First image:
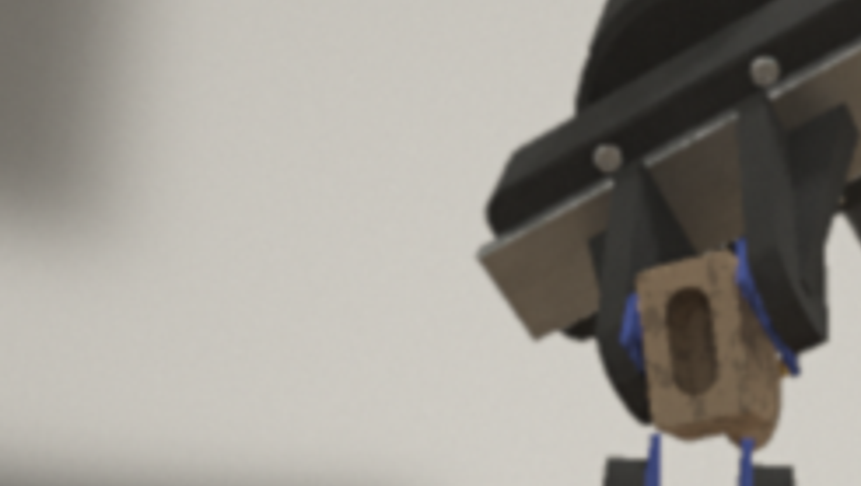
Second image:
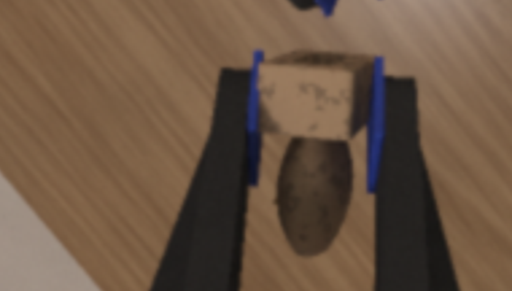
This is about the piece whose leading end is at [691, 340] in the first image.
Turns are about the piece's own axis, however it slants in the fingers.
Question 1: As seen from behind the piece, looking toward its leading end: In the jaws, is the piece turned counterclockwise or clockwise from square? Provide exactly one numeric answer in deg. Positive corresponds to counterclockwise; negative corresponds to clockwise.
13

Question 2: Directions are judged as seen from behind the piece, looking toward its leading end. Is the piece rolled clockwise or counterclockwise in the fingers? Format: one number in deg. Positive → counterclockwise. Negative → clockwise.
13

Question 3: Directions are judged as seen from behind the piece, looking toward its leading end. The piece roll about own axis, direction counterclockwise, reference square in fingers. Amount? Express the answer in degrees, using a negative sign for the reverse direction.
13

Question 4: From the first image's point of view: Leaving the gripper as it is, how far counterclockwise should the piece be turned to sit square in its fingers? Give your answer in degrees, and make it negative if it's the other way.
13
